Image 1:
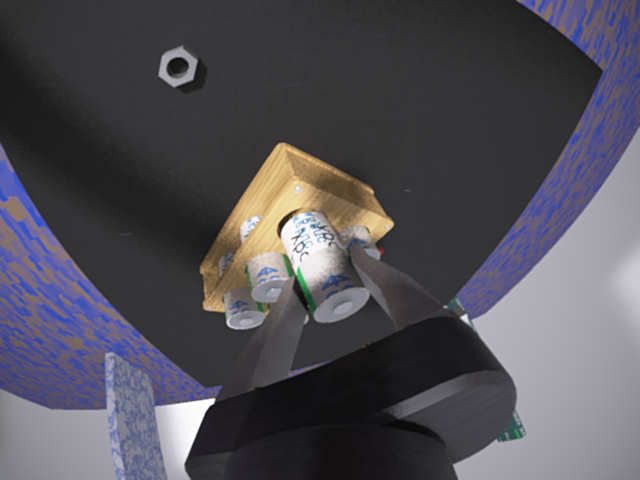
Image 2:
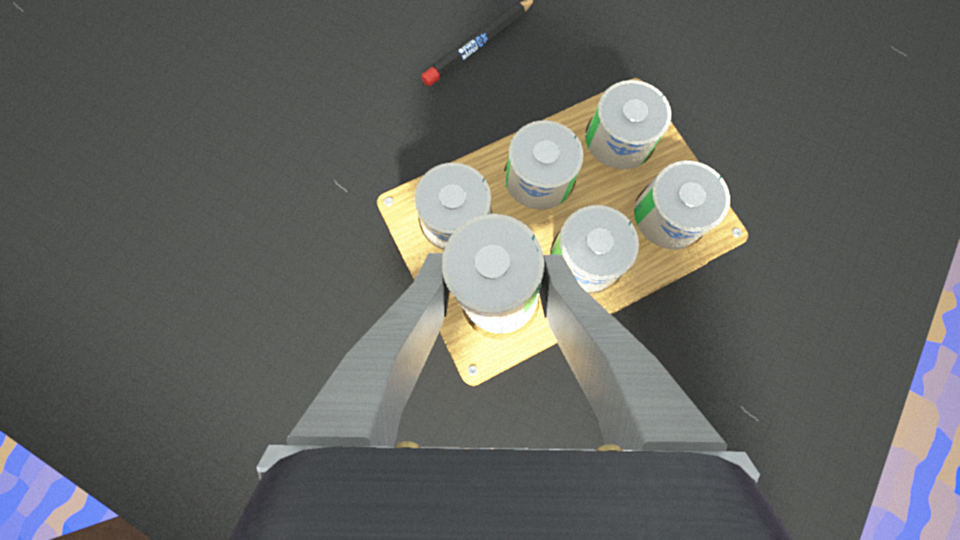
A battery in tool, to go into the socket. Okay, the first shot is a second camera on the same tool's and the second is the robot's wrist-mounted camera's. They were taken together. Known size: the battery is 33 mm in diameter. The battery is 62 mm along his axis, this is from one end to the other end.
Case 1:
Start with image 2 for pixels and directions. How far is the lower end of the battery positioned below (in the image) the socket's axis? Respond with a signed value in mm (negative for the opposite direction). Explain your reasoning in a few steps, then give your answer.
Tip at (500, 295), socket at (500, 300)
Gap along the axis ≈ 2.9 mm
Pushed straight in, it lands at (499, 297)
Its miss has a component of 3.4 px toward the top of the picture
Scale that way ≈ 2.16 px/mm
Offset = 3.4 / 2.16 = 1.6 mm
Final answer: -1.6

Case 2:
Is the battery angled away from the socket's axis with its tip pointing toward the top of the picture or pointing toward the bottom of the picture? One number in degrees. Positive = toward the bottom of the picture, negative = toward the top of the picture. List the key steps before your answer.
Tip at (500, 295)
50 mm back along its center line: (494, 270)
If it were straight, that would be at (506, 267)
The difference has a component of 2.9 px toward the bottom of the picture
At about 2.81 px/mm, that's 2.9 / 2.81 = 1.0 mm
Its rear end leans asin(1.0 / 50) = 1° that way, so its tip points toward the top of the picture
Final answer: -1
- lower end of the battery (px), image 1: (304, 230)
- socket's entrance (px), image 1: (302, 226)
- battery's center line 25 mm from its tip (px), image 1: (318, 258)
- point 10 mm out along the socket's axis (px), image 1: (306, 237)
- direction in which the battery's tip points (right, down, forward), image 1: [-0.37, -0.70, 0.61]
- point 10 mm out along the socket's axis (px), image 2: (501, 296)
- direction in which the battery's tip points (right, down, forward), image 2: [0.08, 0.23, 0.97]
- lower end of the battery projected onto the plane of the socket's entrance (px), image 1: (303, 227)
